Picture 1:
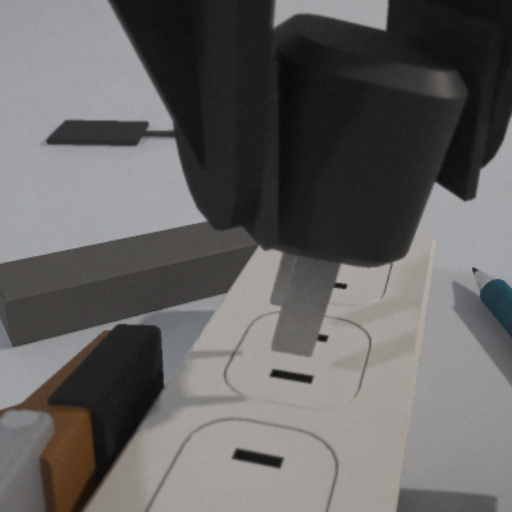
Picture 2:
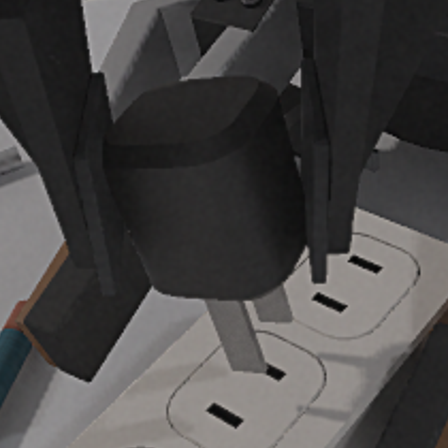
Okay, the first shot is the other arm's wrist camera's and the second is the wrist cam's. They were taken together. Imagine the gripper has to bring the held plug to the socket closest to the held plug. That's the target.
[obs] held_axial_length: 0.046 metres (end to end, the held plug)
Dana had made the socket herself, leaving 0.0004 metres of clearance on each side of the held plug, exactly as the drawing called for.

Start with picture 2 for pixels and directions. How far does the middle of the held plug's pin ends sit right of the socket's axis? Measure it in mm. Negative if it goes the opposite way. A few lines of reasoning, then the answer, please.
Tip at [263, 345], socket at [246, 391]
Gap along the axis ≈ 8.5 mm
Pushed straight in, it lands at [267, 375]
Its miss has a component of 23.5 px right
Scale that way ≈ 5.46 px/mm
Offset = 23.5 / 5.46 = 4.3 mm
=> +4.3
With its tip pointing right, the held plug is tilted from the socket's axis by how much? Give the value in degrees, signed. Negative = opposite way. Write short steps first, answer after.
Tip at [263, 345]
30 mm back along its center line: [214, 203]
If it were straight, that would be at [246, 213]
The difference has a component of 30.2 px left
At about 6.62 px/mm, that's 30.2 / 6.62 = 4.6 mm
Its tail end leans asin(4.6 / 30) = 9° that way, so its tip points right
=> +9
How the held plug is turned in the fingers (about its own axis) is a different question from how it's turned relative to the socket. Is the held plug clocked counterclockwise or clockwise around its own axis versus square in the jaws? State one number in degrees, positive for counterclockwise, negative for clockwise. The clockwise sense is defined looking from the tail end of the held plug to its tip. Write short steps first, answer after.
Across its tip, its midline runs from [248, 344] to [280, 346]
Square in the fingers, that would run from [246, 349] to [281, 341]
So it's rolled about 25° clockwise
=> -25
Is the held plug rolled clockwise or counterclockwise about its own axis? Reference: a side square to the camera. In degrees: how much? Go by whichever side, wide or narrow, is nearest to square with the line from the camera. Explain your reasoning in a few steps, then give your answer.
Across its tip, its midline runs from [248, 344] to [280, 346]
Square to the camera, that would run from [247, 351] to [280, 339]
So it's rolled about 35° clockwise
=> Clockwise, 35°
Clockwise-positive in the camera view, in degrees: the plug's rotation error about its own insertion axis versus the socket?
-16°
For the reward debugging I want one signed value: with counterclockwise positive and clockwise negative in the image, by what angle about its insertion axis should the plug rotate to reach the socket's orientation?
-16°
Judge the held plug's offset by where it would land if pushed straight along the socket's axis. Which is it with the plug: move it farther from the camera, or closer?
Move it closer to the camera, 3.1 mm.
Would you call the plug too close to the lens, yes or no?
No
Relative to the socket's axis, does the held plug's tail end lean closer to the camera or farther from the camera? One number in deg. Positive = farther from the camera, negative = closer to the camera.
+8
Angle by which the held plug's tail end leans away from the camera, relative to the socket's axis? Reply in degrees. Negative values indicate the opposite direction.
+8
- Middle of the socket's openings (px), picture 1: [300, 355]
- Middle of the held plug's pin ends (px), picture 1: [289, 328]
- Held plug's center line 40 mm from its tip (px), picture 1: [359, 86]
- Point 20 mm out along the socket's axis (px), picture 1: [304, 251]
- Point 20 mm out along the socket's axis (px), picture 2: [234, 317]
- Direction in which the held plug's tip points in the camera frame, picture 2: [0.28, 0.71, 0.65]
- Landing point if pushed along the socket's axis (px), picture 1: [287, 371]
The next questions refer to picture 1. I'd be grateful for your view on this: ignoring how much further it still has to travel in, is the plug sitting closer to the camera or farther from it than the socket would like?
closer
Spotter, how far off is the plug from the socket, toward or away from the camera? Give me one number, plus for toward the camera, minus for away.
+4.9 mm
